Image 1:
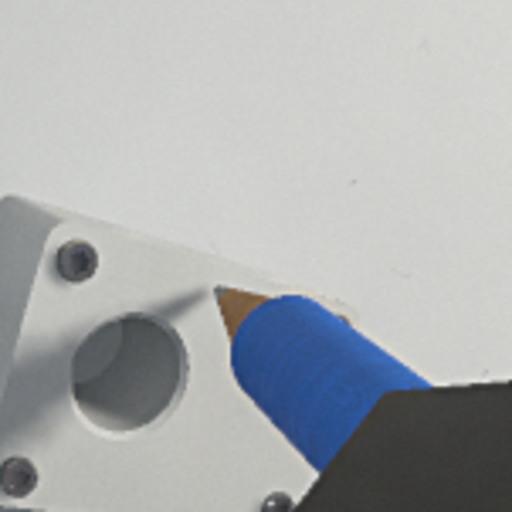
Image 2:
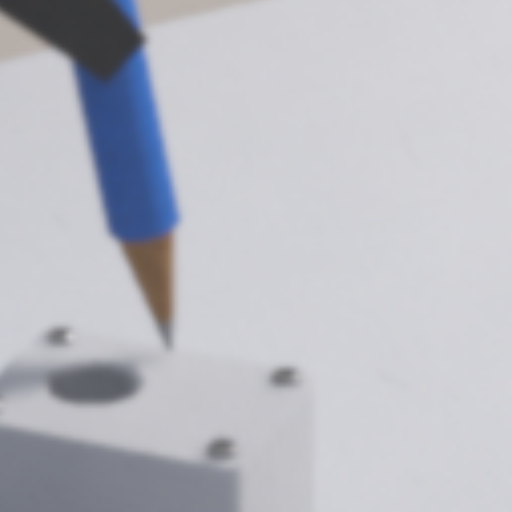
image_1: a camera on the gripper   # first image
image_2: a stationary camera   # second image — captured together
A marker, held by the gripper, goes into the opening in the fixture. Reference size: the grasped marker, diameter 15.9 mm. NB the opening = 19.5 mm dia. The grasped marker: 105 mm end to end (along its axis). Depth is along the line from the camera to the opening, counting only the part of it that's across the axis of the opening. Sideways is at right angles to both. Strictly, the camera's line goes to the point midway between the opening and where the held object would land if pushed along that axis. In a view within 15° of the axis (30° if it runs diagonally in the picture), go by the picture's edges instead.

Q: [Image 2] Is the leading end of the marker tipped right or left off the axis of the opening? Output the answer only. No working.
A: right

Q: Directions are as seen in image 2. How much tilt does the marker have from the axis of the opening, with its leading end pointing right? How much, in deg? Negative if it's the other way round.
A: 10

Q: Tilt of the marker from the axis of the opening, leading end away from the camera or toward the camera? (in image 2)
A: away

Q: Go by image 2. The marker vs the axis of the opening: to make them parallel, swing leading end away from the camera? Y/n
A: no

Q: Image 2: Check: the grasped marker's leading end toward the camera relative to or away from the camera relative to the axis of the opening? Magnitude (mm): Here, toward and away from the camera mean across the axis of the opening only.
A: away, 12 mm

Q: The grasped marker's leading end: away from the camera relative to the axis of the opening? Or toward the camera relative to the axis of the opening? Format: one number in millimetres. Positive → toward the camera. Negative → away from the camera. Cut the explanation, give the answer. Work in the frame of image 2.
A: -12

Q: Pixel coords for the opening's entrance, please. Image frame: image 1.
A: [130, 377]

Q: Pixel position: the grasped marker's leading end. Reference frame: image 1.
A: [218, 290]

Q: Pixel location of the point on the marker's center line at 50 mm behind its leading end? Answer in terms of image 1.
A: [348, 407]

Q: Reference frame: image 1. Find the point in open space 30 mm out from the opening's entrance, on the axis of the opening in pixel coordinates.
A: [214, 442]

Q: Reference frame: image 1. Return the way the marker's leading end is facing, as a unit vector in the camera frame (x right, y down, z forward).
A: [-0.53, -0.35, 0.77]

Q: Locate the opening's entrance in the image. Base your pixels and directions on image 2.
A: [93, 382]

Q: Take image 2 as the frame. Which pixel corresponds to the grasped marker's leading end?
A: [170, 348]

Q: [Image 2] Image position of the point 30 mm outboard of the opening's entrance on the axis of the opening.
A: [90, 252]

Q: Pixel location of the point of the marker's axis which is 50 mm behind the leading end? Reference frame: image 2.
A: [125, 139]

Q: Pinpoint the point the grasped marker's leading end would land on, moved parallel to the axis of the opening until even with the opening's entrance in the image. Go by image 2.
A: [170, 356]

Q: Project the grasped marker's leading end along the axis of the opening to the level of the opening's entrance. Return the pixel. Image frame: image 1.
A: [213, 288]

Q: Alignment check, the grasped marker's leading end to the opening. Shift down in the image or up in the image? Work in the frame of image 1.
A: down

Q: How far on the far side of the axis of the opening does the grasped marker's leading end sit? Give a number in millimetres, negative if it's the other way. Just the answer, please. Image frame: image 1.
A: 5
